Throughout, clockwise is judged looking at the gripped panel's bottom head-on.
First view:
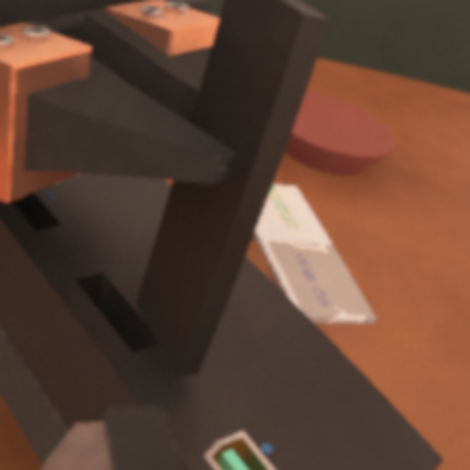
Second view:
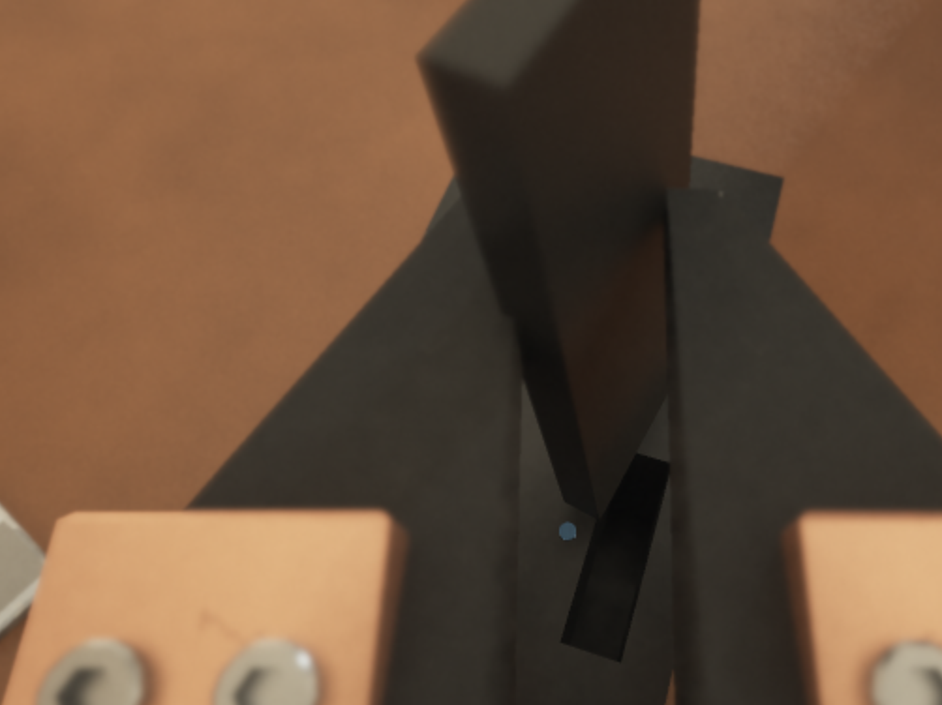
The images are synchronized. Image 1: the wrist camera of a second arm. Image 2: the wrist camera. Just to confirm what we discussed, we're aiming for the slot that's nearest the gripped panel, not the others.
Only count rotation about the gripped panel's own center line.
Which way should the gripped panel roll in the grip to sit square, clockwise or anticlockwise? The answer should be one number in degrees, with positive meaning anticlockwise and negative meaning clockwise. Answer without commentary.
-29

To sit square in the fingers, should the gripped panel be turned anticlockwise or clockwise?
clockwise
